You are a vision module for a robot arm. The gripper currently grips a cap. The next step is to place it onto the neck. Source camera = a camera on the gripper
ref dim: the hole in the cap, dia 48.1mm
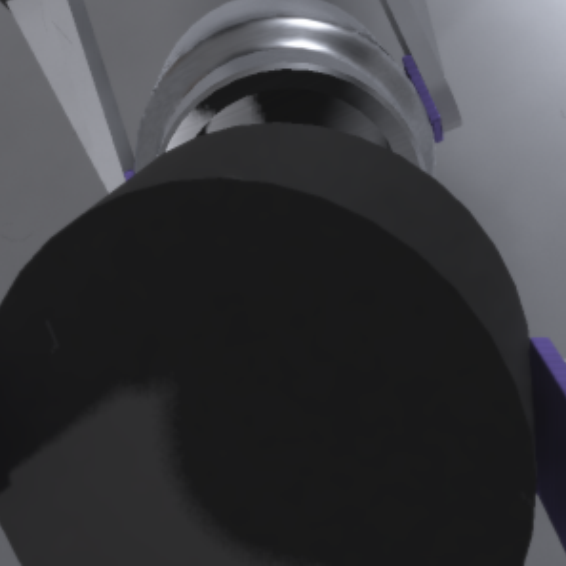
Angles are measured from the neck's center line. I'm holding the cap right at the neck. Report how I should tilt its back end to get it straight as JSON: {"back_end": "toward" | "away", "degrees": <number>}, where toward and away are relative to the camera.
{"back_end": "away", "degrees": 2}
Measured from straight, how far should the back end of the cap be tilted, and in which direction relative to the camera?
2°, away from the camera
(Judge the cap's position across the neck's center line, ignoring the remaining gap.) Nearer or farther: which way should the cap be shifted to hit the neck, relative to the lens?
Farther
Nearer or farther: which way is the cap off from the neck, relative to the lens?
Nearer
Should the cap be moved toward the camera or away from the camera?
away from the camera
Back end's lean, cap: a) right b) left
b
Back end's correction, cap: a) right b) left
a
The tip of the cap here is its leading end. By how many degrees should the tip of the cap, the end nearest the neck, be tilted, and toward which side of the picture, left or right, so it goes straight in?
14° to the left
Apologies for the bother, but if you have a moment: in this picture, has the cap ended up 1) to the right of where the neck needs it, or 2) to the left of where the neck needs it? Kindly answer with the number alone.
2
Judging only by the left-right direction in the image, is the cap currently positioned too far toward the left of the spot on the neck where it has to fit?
Yes
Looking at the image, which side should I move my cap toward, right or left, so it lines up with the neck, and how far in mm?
Right, 2.5 mm
